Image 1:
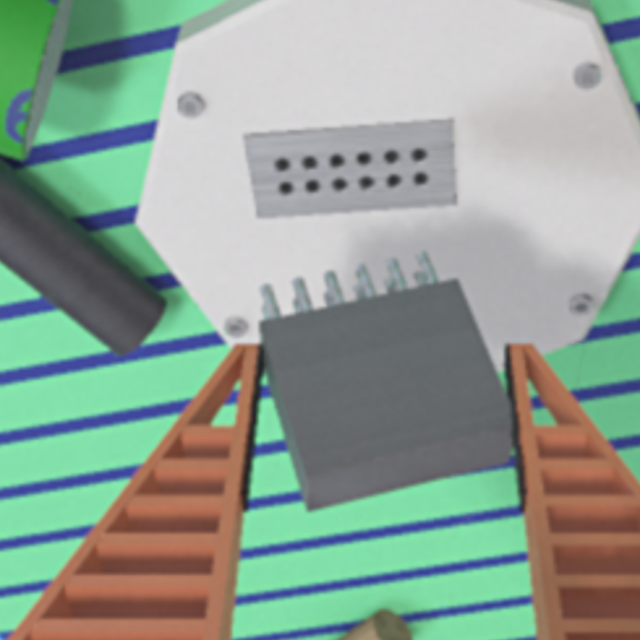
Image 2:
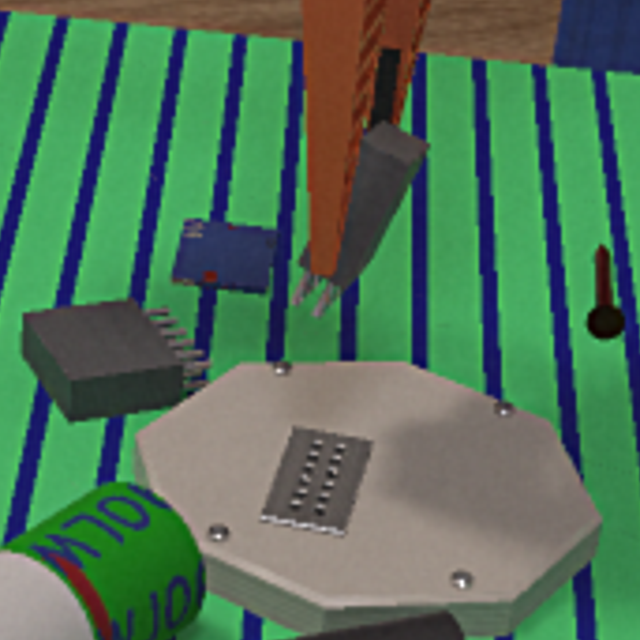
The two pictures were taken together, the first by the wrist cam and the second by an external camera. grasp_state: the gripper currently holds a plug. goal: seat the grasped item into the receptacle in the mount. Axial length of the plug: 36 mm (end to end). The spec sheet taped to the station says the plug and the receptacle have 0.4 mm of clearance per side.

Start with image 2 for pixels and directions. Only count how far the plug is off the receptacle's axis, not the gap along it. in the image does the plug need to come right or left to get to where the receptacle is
right
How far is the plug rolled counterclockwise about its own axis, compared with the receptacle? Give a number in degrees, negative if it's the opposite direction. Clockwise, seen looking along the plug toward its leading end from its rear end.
-5
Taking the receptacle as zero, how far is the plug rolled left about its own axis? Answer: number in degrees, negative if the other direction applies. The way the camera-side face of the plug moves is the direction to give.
+5
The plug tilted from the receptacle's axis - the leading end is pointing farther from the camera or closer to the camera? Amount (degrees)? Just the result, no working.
14 degrees closer
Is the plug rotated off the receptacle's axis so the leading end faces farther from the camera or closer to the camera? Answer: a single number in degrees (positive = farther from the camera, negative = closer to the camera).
-14
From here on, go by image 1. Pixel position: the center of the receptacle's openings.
[352, 172]
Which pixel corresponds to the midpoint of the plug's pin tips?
[344, 280]
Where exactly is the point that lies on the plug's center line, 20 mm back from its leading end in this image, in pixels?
[381, 382]
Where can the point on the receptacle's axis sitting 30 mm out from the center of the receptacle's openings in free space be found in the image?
[348, 265]
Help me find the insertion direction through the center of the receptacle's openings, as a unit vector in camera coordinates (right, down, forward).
[0.00, -0.65, 0.76]
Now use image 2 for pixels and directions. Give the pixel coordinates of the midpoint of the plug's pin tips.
[315, 298]
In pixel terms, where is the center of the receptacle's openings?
[317, 477]
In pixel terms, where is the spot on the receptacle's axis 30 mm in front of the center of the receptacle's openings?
[334, 353]
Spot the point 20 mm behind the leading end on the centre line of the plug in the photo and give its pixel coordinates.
[360, 211]
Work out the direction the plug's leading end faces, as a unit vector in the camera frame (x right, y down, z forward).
[-0.43, 0.82, 0.38]
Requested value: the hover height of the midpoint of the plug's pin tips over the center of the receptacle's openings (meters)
0.0417
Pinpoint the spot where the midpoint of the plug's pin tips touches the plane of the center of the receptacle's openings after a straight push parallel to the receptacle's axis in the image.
[294, 472]
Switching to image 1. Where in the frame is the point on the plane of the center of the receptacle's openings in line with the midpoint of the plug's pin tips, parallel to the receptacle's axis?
[350, 148]
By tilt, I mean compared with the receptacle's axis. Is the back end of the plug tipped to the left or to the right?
right
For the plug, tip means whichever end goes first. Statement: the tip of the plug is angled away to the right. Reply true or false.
false
